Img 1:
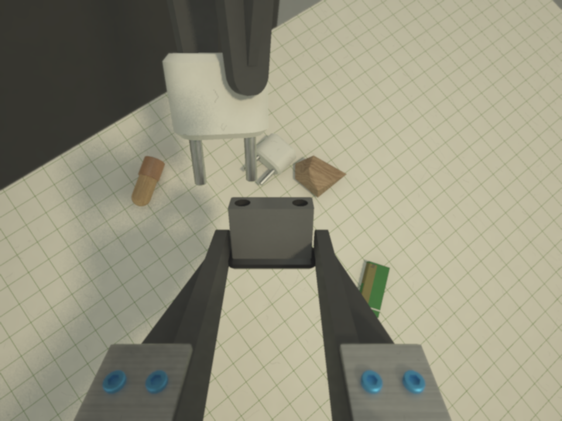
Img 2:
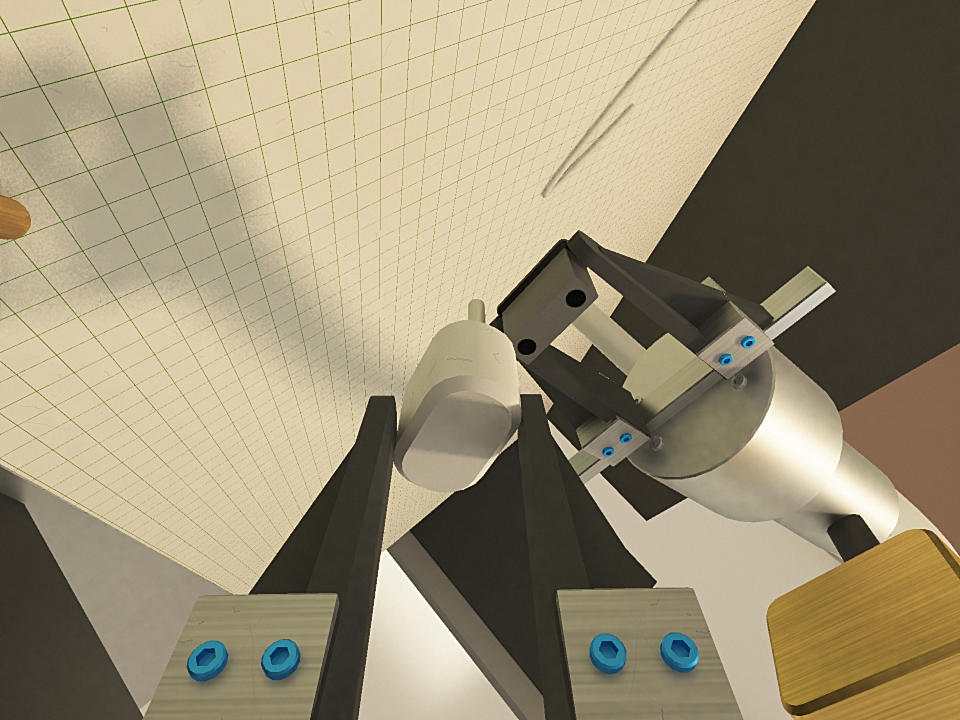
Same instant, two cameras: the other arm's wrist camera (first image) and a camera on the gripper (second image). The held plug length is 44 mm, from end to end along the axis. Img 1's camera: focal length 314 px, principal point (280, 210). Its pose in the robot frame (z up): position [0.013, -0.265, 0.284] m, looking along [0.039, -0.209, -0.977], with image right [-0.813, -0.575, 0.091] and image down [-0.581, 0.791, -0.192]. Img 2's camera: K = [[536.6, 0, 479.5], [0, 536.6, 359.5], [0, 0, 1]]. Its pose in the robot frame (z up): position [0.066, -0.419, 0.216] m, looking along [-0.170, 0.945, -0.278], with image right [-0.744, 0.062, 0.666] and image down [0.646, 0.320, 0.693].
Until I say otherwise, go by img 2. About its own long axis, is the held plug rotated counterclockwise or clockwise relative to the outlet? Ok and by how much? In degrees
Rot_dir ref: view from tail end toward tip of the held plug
11° counterclockwise
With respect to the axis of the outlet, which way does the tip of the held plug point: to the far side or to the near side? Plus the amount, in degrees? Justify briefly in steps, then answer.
If it were straight, the held plug would be seen about 31° from end-on
It's seen about 31° from end-on
Its tail end leans 31 - 31 = 0°
Answer: 0°
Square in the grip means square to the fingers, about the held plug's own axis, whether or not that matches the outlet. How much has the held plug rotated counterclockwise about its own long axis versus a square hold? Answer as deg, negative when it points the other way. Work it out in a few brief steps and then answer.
Across its tip, its midline runs from (453, 330) to (467, 336)
Square in the fingers, that would run from (452, 333) to (467, 333)
So it's rolled about 28° clockwise
Answer: -28
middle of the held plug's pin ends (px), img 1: (226, 182)
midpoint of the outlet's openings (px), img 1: (271, 202)
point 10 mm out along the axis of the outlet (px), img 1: (270, 174)
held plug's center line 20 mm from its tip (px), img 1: (222, 128)
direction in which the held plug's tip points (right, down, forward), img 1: [0.00, 0.89, 0.46]
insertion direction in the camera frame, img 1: [0.00, 0.88, 0.47]
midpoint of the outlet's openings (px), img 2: (550, 323)
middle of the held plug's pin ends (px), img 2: (460, 333)
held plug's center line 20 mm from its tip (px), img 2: (458, 376)
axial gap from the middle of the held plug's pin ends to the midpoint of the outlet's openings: 0.2 mm
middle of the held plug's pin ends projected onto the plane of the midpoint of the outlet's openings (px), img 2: (460, 332)
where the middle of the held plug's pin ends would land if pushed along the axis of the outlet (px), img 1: (226, 182)
